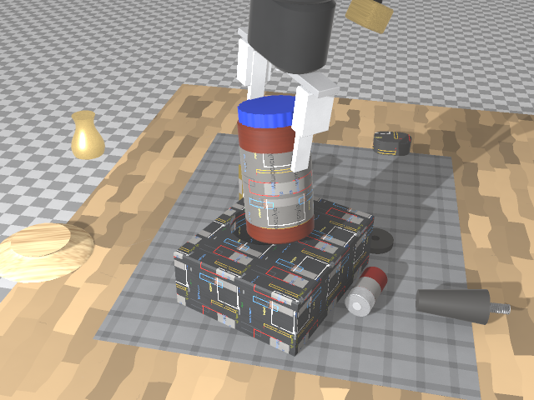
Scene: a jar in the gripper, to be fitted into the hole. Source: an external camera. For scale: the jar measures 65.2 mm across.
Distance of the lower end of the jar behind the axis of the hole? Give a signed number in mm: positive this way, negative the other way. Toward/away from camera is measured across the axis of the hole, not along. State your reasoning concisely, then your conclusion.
Lower end at [280, 228], hole at [264, 224]
Gap along the axis ≈ 10.5 mm
Pushed straight in, it lands at [280, 237]
Its miss has a component of 12.8 px toward the viewer
Scale that way ≈ 0.58 px/mm
Offset = 12.8 / 0.58 = 22.1 mm
So: -22.1

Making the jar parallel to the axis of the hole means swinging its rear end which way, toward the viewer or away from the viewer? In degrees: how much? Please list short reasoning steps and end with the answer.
Lower end at [280, 228]
50 mm back along its center line: [277, 181]
If it were straight, that would be at [282, 184]
The difference has a component of 3.6 px away from the viewer
At about 0.55 px/mm, that's 3.6 / 0.55 = 6.5 mm
Its rear end leans asin(6.5 / 50) = 7° that way, so its lower end points toward the viewer
So: 7° toward

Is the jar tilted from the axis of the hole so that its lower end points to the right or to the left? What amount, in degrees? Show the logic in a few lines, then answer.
Lower end at [280, 228]
50 mm back along its center line: [277, 181]
If it were straight, that would be at [282, 184]
The difference has a component of 4.6 px to the left
At about 1.08 px/mm, that's 4.6 / 1.08 = 4.3 mm
Its rear end leans asin(4.3 / 50) = 5° that way, so its lower end points to the right
So: 5° right
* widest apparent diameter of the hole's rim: 69 px
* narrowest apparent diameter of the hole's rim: 39 px
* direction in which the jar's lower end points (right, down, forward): [0.07, 0.91, 0.41]
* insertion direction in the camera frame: [-0.02, 0.85, 0.53]
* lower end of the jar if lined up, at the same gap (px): [264, 215]
